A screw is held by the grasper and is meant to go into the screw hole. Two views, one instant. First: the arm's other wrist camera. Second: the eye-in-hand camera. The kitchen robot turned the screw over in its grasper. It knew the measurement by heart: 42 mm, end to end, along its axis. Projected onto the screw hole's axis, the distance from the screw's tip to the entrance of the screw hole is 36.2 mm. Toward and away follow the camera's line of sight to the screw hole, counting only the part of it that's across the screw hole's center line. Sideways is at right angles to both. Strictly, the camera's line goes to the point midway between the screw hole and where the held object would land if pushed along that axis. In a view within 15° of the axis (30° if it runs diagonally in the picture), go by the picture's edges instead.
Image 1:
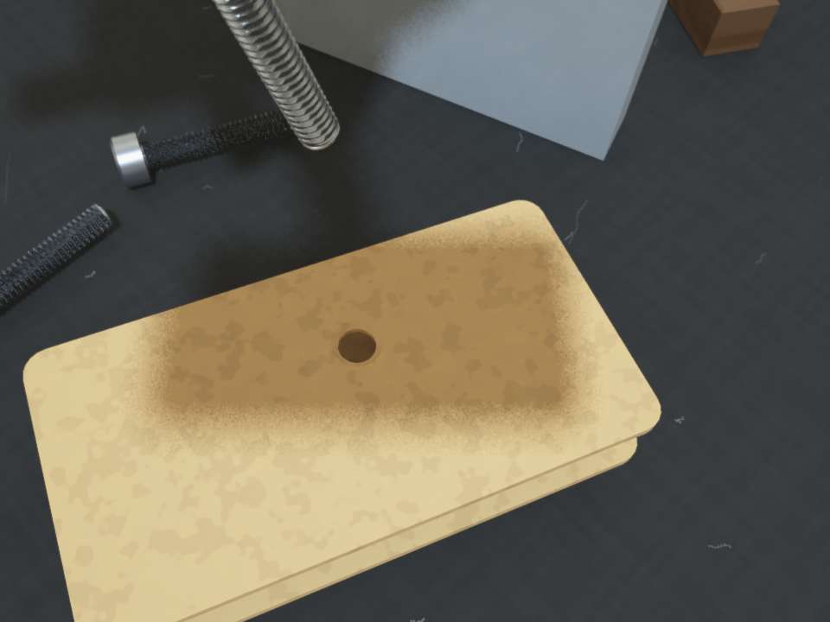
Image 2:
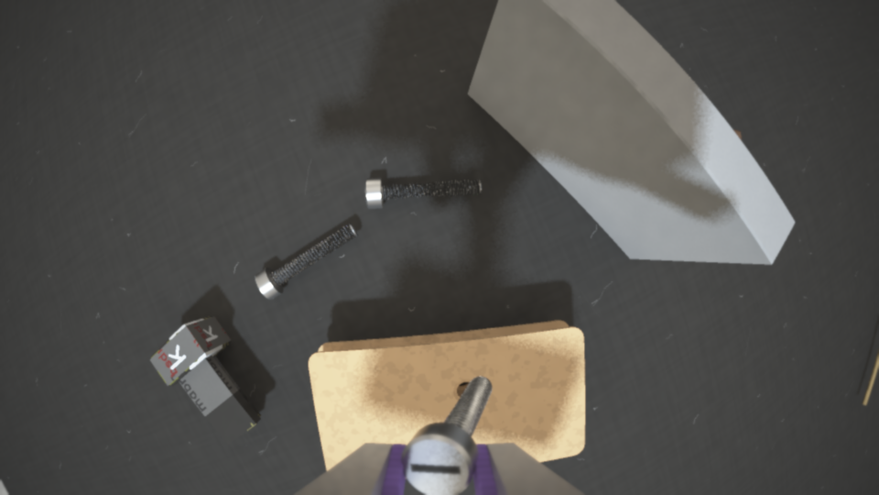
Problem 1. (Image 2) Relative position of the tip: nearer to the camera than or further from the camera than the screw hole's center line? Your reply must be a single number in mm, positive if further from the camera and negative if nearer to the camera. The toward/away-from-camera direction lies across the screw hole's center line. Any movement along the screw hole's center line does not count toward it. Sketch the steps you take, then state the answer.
Image 2: tip at (480, 387), screw hole at (466, 391)
Image 1: tip at (320, 133), screw hole at (357, 343)
Let g be the gap along the axis, d the offset away from image 2's camera, and s the offset to the right in image 2
s ≈ 4.2 mm
In image 2 it looks 0.2 mm out along the axis: 0.35 g + 0.94 d - 0.04 s = 0.2
In image 1 it looks 28.7 mm out along the axis: 0.48 g - 0.71 d + 0.51 s = 28.7
Solving: g = 36.1 mm, d = -13.0 mm
Answer: -13.0
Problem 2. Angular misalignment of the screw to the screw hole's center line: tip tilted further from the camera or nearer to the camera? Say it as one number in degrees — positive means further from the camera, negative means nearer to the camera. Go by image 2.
7
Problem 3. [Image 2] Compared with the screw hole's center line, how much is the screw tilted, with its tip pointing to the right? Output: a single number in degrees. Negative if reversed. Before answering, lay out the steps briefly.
Tip at (480, 387)
30 mm back along its center line: (452, 437)
If it were straight, that would be at (505, 439)
The difference has a component of 48.1 px to the left
At about 5.69 px/mm, that's 48.1 / 5.69 = 8.5 mm
Its tail end leans asin(8.5 / 30) = 16° that way, so its tip points to the right
Answer: 16
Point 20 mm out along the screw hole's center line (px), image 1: (355, 277)
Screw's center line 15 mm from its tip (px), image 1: (277, 58)
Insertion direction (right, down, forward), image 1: [-0.05, 0.51, 0.86]
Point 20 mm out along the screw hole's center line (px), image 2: (474, 413)
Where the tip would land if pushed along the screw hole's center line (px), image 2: (464, 352)
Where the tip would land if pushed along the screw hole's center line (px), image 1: (330, 277)
